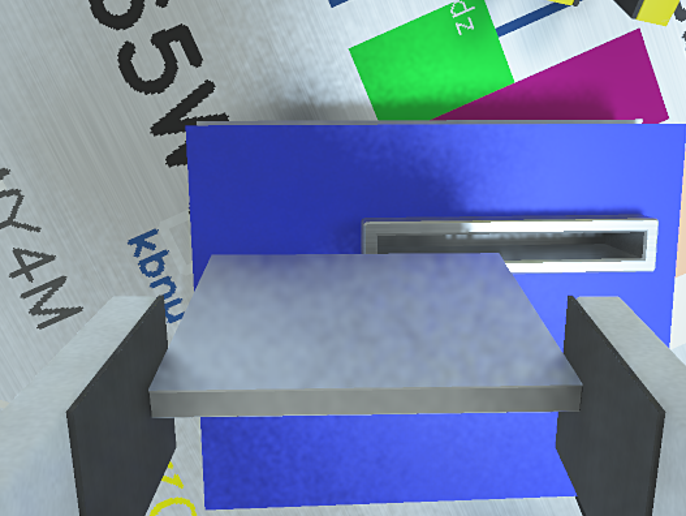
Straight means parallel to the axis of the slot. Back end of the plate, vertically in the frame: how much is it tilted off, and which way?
9°, down

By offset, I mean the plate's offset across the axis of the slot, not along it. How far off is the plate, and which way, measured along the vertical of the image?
0.9 mm toward the bottom

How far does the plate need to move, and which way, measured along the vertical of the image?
0.9 mm toward the top

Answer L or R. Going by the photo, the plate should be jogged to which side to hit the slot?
R

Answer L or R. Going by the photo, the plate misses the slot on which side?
L

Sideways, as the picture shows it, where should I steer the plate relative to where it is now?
Further right

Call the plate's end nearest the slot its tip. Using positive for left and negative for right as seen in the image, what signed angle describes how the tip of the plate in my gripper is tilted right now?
-2°

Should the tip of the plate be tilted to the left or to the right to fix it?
The tip should be tilted to the left.

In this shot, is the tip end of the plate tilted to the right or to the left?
It's tilted to the right.
